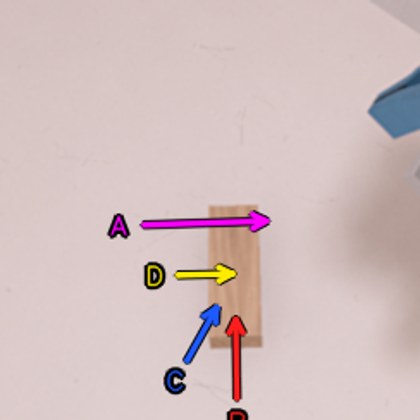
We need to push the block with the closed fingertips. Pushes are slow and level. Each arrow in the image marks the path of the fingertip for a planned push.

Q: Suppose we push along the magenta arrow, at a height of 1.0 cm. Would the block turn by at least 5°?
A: Yes
